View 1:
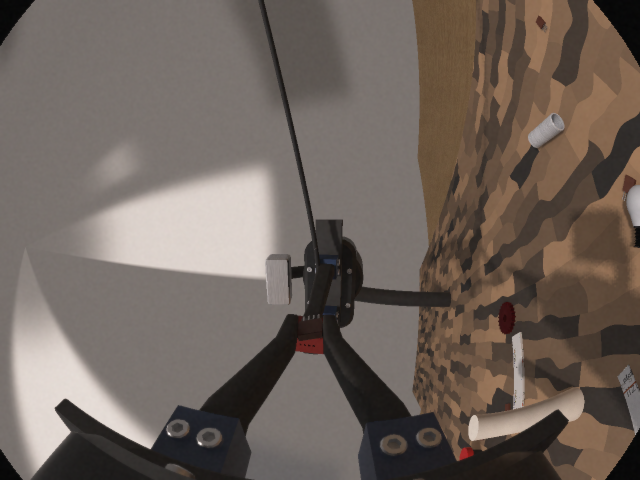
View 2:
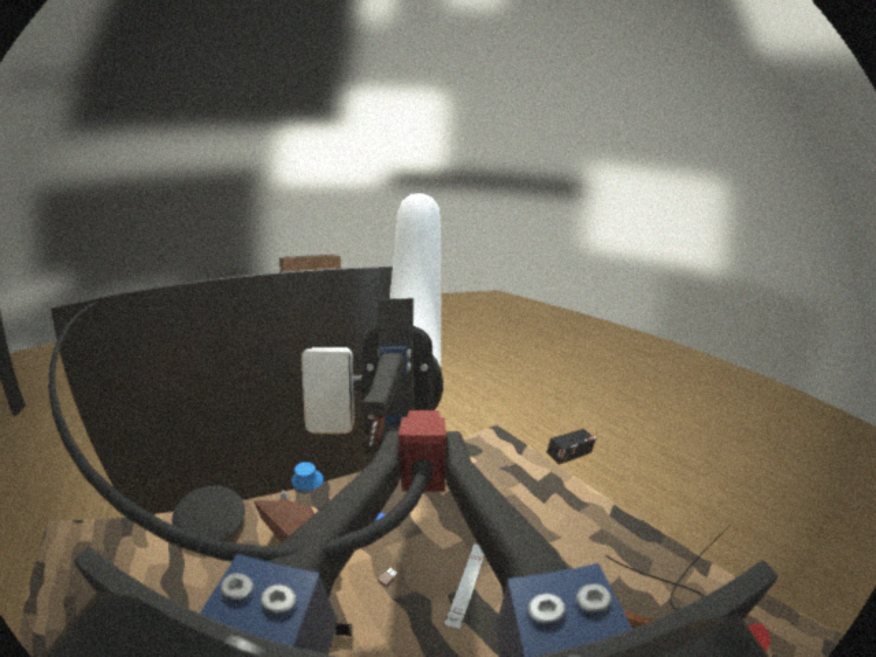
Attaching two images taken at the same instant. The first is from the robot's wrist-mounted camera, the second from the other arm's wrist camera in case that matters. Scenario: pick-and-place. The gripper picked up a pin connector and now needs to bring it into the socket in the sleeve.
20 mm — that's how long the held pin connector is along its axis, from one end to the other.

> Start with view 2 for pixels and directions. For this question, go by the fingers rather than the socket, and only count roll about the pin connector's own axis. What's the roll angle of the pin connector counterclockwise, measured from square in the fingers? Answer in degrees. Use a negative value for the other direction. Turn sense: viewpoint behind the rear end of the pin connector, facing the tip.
12
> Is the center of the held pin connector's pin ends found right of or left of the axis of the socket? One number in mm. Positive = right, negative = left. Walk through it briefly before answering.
Tip at (371, 436), socket at (424, 432)
Gap along the axis ≈ 2.1 mm
Pushed straight in, it lands at (370, 438)
Its miss has a component of 51.4 px left
Scale that way ≈ 2.67 px/mm
Offset = 51.4 / 2.67 = 19.3 mm
Answer: -19.3
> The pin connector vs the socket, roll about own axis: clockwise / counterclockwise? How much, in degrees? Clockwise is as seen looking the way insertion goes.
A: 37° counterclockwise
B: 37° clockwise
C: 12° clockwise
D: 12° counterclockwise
D
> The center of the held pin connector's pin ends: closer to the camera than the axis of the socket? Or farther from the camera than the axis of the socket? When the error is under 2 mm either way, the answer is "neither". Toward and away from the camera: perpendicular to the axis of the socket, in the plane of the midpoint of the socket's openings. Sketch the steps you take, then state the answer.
View 2: tip at (371, 436), socket at (424, 432)
View 1: tip at (311, 315), socket at (307, 345)
Let g be the gap along the axis, d the offset away from view 2's camera, and s the offset to the right in view 2
s ≈ -19.3 mm
In view 2 it looks -3.0 mm out along the axis: 0.46 g - 0.87 d - 0.15 s = -3.0
In view 1 it looks -3.5 mm across the axis (right is positive): 0.85 d + 0.53 s = -3.5
Solving: g = 2.2 mm, d = 7.9 mm
Answer: farther
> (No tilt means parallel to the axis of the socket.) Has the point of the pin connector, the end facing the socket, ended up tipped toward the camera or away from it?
Toward the camera
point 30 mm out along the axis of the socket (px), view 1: (293, 380)
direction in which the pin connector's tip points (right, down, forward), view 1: [0.02, -0.19, 0.98]
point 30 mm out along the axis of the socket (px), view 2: (426, 402)
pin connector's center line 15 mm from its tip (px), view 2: (378, 425)
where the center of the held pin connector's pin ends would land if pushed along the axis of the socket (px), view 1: (312, 314)
